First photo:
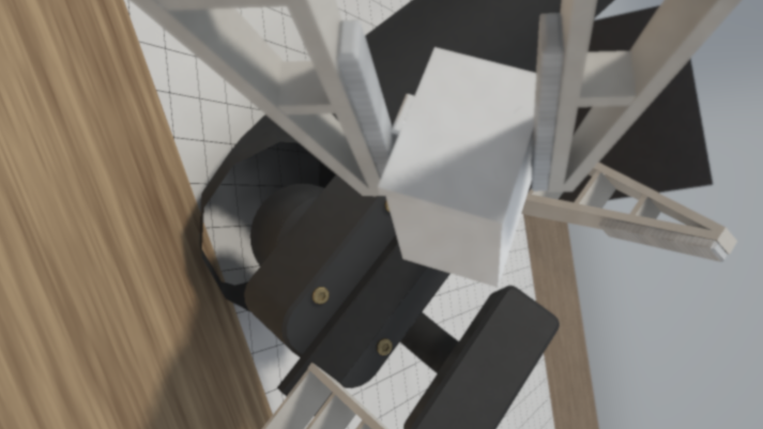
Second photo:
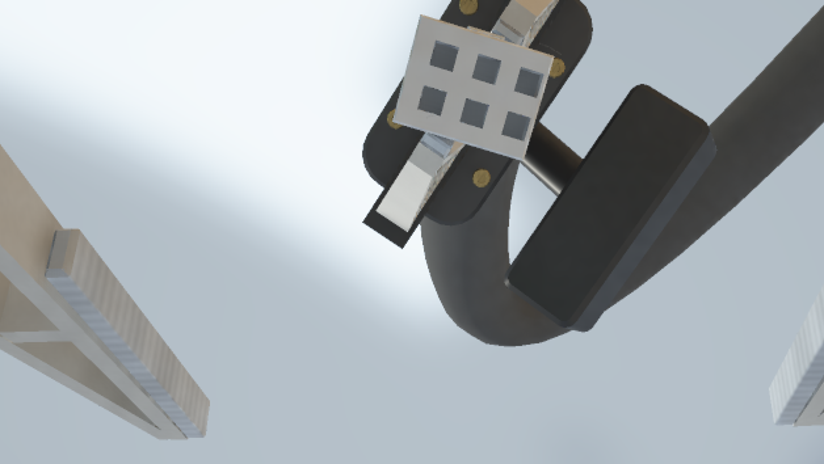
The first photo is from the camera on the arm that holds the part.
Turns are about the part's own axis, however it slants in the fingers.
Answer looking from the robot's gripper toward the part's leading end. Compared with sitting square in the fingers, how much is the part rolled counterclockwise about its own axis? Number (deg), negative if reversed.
-18

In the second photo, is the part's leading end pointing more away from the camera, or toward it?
Toward

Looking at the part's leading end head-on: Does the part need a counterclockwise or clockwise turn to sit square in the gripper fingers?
Clockwise

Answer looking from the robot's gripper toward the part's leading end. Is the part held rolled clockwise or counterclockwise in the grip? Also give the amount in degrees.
Clockwise, 18 deg

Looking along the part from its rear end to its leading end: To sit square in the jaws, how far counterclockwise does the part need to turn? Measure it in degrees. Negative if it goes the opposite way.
18
